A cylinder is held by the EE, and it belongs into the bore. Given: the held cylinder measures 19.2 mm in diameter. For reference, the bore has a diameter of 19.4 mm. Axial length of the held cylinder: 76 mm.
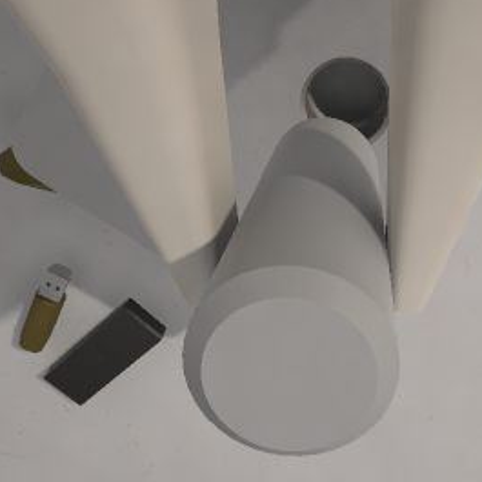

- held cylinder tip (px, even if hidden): (324, 170)
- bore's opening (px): (346, 106)
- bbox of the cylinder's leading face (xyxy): [283, 127, 366, 210]
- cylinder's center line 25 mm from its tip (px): (318, 209)
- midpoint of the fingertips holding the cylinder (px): (311, 285)
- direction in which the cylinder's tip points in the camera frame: [-0.01, -0.46, 0.89]
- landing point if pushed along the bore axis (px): (332, 106)
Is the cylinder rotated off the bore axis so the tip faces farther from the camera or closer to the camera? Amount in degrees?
6.6° farther
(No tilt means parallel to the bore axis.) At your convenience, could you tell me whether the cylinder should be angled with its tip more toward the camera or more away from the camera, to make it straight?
Toward
